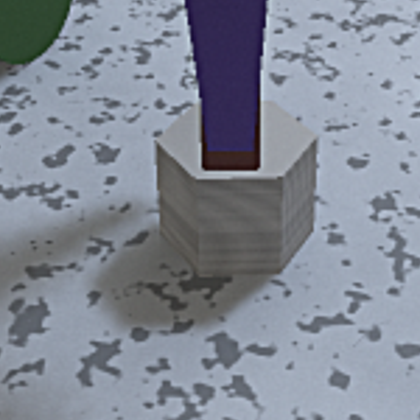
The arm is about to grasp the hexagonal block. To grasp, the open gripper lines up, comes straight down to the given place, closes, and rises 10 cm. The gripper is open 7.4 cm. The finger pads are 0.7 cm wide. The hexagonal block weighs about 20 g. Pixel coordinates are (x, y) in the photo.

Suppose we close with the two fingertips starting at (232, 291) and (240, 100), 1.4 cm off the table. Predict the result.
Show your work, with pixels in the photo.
Way in: clear.
The fingers overlap it by 1.3 cm from their tips.
Width at the pads: 3.1 cm
Once gripped, the pads press on it head-on.
Weight: about 20 g
Center of mass: (236, 186), 0.1 cm horizontally from the middle of where it's gripped
The pads can hold that.
Answer: It's held firmly, and lifts cleanly.
